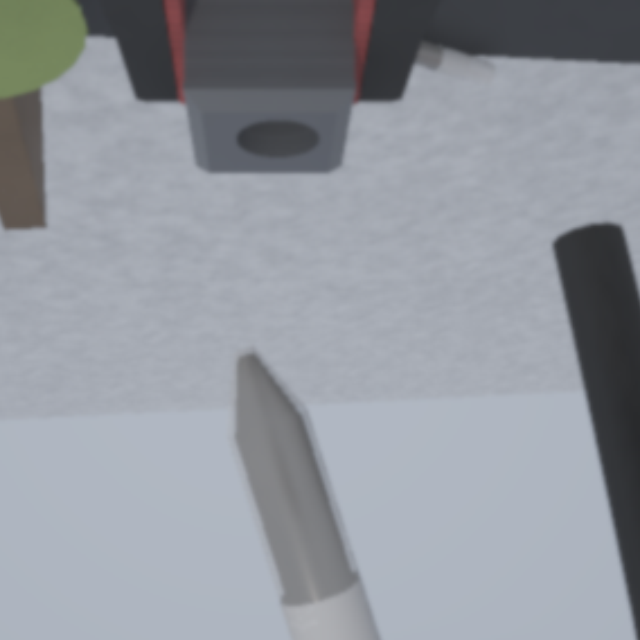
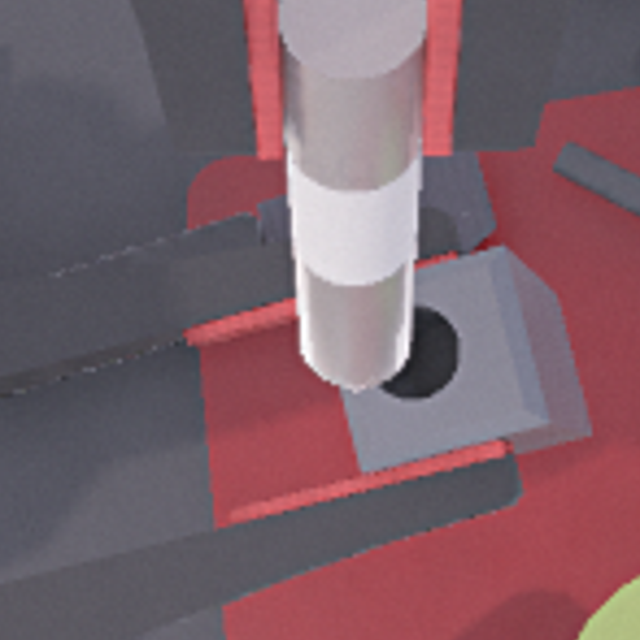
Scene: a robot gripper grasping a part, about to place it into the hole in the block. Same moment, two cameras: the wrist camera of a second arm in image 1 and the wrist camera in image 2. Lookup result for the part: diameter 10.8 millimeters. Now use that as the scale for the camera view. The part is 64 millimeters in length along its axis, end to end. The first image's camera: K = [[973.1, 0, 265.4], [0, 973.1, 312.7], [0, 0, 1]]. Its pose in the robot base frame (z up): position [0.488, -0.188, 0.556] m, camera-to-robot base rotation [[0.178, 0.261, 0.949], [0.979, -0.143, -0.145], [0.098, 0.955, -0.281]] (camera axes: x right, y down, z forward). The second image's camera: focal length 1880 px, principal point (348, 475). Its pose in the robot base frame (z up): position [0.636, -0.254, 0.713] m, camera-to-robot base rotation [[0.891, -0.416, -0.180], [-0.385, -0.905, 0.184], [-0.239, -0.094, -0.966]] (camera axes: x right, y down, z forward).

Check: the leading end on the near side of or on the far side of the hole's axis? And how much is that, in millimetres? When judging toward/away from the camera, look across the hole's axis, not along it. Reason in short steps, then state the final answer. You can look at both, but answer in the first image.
Leading end at (243, 349), hole at (277, 139)
Gap along the axis ≈ 30.0 mm
Pushed straight in, it lands at (245, 134)
Its miss has a component of 5.5 px to the near side
Scale that way ≈ 3.3 px/mm
Offset = 5.5 / 3.3 = 1.7 mm
Answer: near side, 1.7 mm
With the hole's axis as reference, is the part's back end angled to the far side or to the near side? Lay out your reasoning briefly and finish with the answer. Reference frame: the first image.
If it were straight, the part would be seen about 76° from end-on
It's seen about 92° from end-on
Its back end leans 92 - 76 = 16° to the far side, so its leading end points to the near side
Answer: far side
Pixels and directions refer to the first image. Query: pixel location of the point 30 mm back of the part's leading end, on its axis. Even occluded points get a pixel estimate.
(315, 573)
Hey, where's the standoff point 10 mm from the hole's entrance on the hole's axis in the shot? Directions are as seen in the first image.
(278, 207)
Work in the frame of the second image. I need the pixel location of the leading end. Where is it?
(356, 378)
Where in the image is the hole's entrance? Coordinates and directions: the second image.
(412, 352)
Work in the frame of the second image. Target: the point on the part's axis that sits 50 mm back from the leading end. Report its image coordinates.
(353, 119)
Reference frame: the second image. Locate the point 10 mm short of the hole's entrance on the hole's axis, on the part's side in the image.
(396, 346)
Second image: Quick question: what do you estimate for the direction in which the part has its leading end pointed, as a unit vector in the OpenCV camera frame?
[0.01, 0.36, 0.93]
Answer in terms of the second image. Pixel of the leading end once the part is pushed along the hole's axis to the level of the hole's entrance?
(408, 391)
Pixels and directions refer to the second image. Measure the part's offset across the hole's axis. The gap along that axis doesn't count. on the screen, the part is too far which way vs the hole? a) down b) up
a
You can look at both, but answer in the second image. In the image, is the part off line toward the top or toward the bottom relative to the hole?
Toward the bottom
